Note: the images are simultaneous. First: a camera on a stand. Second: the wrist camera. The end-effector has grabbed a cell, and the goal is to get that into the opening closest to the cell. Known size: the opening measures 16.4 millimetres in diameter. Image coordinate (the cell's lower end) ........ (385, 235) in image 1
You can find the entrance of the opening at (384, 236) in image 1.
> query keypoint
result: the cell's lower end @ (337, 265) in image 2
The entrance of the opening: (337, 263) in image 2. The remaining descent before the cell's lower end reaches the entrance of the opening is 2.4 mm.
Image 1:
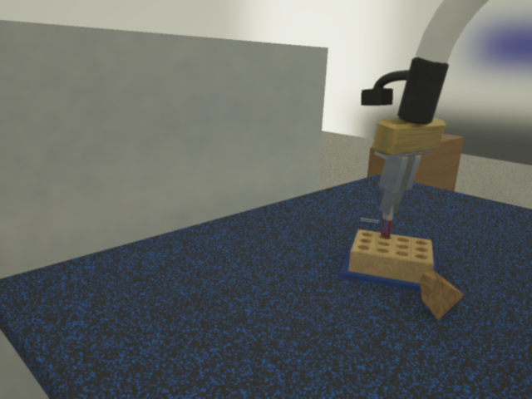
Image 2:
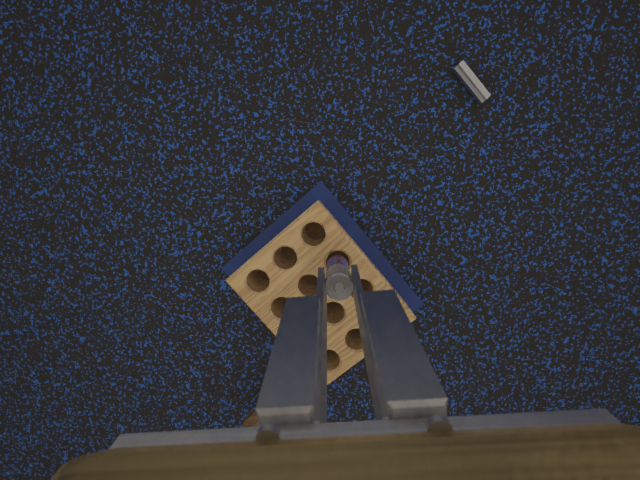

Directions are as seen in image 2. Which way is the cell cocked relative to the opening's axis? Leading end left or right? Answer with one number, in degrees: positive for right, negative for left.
0
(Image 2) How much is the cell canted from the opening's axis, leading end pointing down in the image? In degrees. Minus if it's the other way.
1
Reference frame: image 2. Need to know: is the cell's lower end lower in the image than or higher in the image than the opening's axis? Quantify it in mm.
lower, 1.0 mm
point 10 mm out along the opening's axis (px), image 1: (385, 230)
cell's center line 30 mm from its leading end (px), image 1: (387, 216)
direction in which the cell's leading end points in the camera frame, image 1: [-0.03, 0.96, 0.29]
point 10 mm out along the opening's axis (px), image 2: (338, 266)
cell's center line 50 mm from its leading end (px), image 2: (339, 287)
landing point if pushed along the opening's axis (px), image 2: (337, 264)
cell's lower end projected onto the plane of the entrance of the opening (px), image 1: (385, 237)
